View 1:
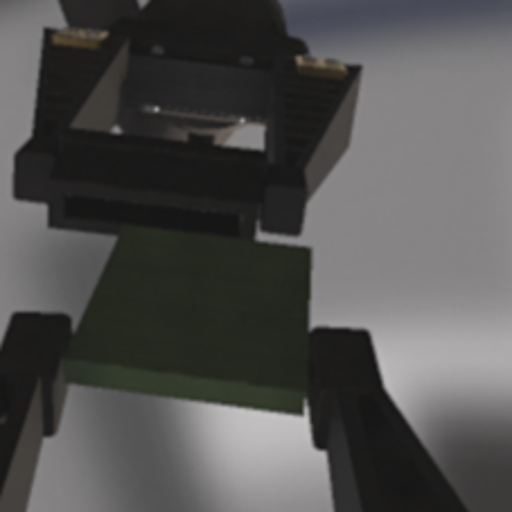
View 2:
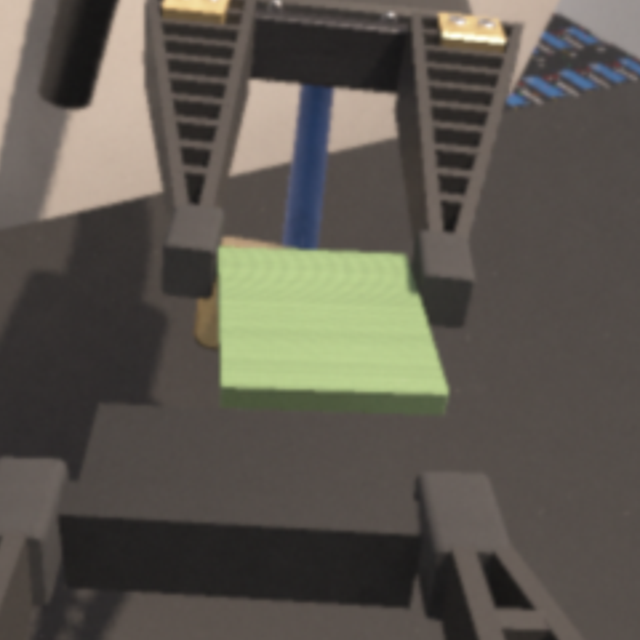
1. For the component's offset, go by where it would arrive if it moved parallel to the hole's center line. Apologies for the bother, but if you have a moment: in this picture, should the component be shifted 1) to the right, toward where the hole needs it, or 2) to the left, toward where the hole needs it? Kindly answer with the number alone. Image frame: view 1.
2
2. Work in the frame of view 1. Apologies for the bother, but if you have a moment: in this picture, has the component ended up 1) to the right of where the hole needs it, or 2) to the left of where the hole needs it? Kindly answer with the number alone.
1
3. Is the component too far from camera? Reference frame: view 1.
No
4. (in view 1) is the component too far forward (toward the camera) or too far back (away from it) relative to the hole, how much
too far forward, 2.6 mm
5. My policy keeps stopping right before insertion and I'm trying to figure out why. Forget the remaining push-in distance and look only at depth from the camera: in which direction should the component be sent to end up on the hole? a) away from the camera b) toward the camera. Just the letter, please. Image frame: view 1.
a
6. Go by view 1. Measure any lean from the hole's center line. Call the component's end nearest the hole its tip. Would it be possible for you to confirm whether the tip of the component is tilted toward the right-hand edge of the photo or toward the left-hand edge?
It is tilted toward the right-hand edge.
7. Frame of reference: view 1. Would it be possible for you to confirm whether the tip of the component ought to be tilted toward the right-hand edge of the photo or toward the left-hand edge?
It ought to be tilted toward the left-hand edge.
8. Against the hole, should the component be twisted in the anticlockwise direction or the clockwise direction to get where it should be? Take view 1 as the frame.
clockwise
